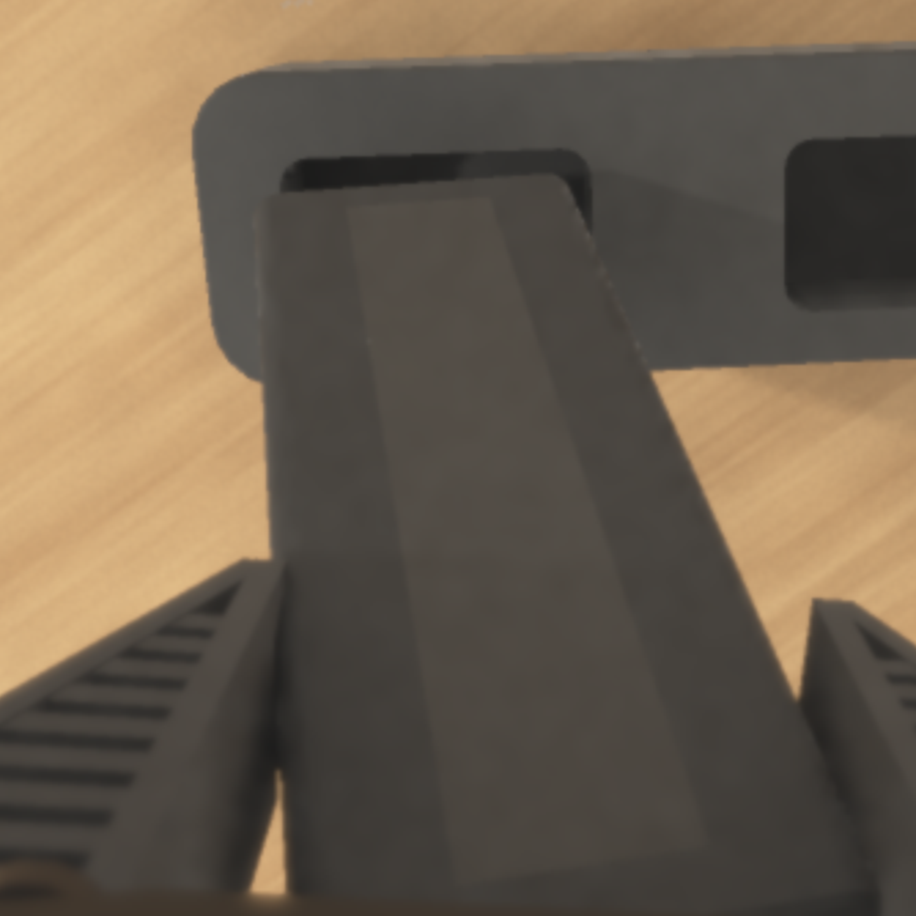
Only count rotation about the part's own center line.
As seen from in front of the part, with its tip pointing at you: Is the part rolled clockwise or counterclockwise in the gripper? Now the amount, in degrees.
Clockwise, 6°
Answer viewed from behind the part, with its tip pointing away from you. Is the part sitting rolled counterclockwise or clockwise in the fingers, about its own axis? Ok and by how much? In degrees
Counterclockwise, 6°
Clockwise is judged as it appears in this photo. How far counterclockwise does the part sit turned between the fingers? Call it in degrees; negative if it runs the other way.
6
